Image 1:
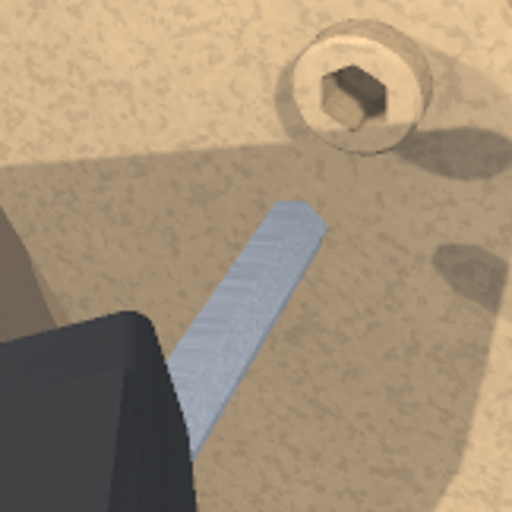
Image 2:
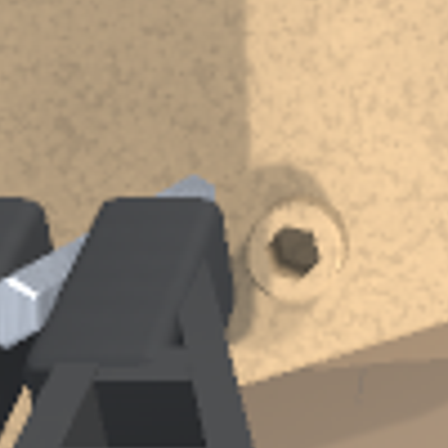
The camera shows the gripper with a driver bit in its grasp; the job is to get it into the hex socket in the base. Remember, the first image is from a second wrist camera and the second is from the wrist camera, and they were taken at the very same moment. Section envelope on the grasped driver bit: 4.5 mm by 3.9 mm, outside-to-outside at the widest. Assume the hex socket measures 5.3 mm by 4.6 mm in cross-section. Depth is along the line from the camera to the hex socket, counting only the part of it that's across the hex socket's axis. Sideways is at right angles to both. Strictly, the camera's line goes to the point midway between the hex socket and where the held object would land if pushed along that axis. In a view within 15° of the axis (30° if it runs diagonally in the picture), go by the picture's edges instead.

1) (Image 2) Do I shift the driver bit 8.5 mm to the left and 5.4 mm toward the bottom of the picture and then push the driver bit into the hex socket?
No. That move goes the wrong way. Twist the driver bit 17 degrees anticlockwise, as seen from its tail end. Move the driver bit 8.5 mm to the right and 5.4 mm toward the bottom of the picture. Then guide it straight in.
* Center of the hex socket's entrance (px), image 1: (353, 99)
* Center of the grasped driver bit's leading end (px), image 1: (299, 222)
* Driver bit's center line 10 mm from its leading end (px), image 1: (244, 308)
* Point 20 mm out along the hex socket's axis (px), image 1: (245, 263)
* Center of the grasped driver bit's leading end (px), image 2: (194, 198)
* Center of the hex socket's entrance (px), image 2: (292, 253)
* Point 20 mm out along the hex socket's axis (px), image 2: (237, 319)
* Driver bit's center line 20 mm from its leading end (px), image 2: (114, 247)
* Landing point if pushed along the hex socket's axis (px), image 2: (199, 194)
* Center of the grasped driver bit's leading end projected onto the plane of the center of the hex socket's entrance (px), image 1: (307, 209)

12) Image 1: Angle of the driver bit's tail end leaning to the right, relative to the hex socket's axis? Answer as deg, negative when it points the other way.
-1
